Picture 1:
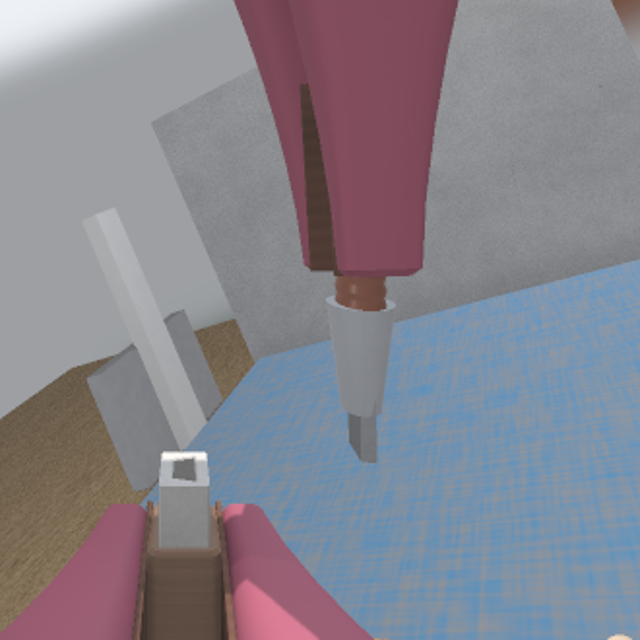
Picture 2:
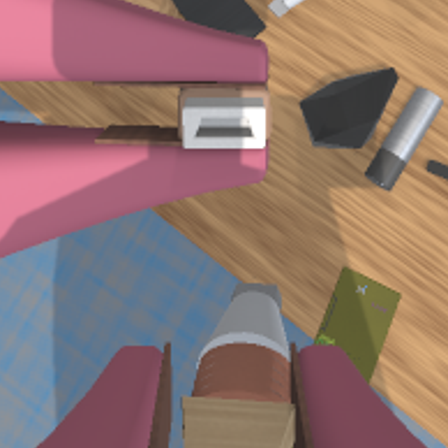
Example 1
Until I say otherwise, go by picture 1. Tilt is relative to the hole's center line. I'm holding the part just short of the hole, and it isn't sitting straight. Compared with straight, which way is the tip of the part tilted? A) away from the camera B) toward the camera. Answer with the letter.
A
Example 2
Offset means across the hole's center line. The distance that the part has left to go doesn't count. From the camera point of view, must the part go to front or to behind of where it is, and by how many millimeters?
To front, 9.6 mm
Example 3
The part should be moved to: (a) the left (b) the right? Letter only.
a
